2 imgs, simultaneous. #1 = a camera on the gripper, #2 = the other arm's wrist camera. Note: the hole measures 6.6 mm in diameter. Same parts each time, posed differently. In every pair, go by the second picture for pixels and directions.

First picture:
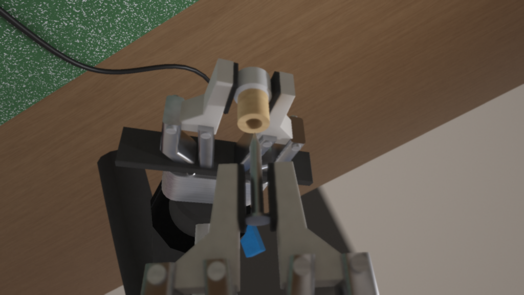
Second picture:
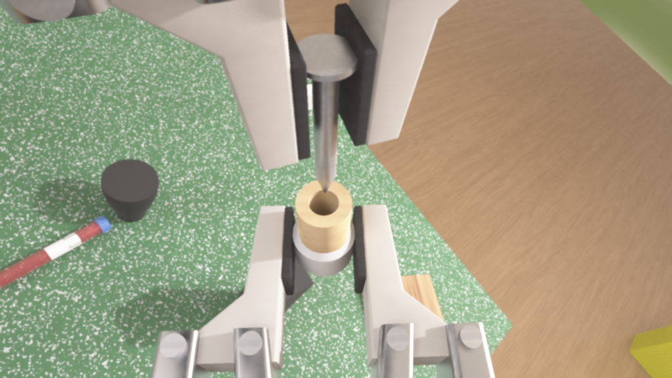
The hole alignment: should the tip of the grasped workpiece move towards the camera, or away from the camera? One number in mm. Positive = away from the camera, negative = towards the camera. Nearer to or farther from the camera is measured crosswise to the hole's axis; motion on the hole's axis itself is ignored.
0.0

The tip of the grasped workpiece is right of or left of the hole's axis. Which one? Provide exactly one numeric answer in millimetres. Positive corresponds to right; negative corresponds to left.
0.3
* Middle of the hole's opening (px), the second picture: (323, 202)
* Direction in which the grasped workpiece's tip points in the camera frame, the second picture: [-0.04, 0.57, 0.82]
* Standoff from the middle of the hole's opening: 4.2 mm

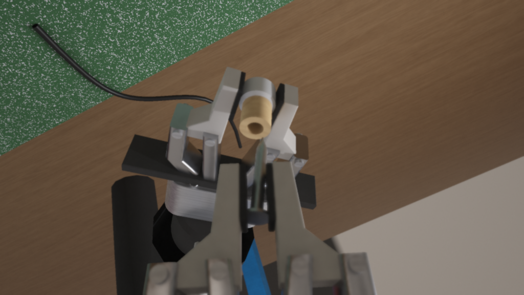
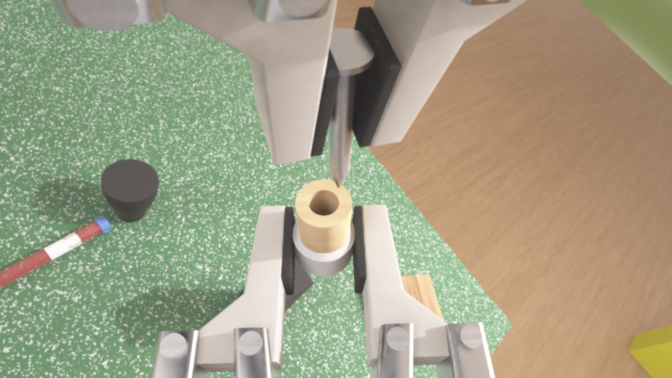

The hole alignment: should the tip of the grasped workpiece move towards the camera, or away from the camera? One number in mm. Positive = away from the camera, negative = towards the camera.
-1.0

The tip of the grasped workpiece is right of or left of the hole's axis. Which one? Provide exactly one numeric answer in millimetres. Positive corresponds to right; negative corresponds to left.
3.1
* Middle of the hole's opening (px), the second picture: (323, 202)
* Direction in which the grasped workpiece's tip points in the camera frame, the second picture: [-0.03, 0.56, 0.83]
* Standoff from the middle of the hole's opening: 4.6 mm

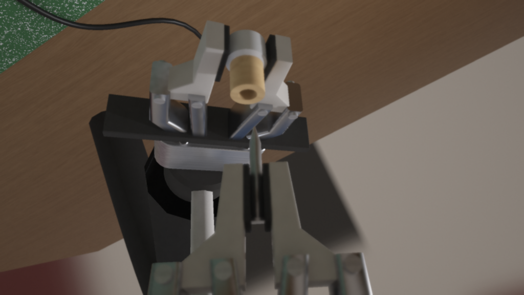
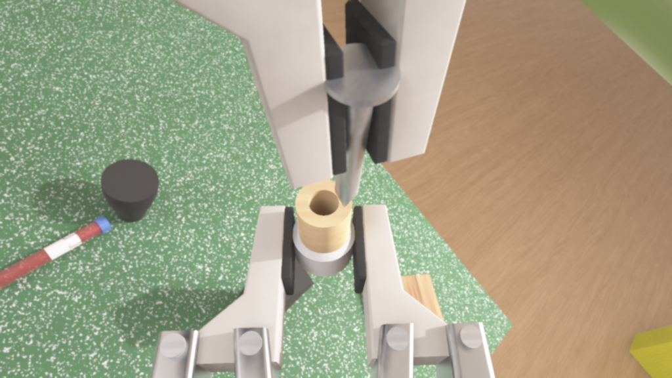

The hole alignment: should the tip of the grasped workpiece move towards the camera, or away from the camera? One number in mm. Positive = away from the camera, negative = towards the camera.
6.2

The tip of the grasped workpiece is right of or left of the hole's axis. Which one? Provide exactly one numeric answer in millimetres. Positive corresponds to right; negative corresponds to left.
4.2
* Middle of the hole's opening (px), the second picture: (323, 202)
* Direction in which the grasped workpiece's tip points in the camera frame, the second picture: [-0.06, 0.49, 0.87]
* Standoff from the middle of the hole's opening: 9.0 mm

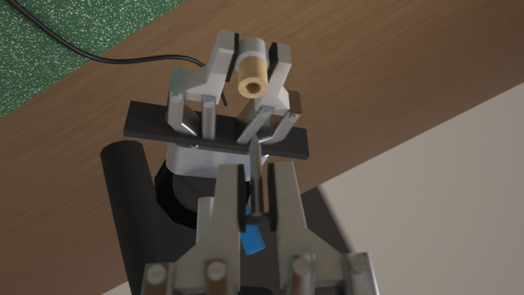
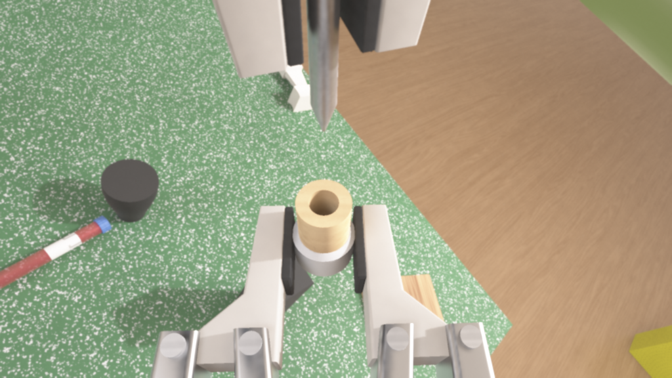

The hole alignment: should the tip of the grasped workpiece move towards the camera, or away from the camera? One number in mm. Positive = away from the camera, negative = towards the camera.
0.0

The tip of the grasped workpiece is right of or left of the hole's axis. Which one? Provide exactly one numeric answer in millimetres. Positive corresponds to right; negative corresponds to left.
0.0
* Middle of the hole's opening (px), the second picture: (323, 202)
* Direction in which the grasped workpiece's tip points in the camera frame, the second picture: [-0.04, 0.57, 0.82]
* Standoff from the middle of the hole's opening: 22.6 mm
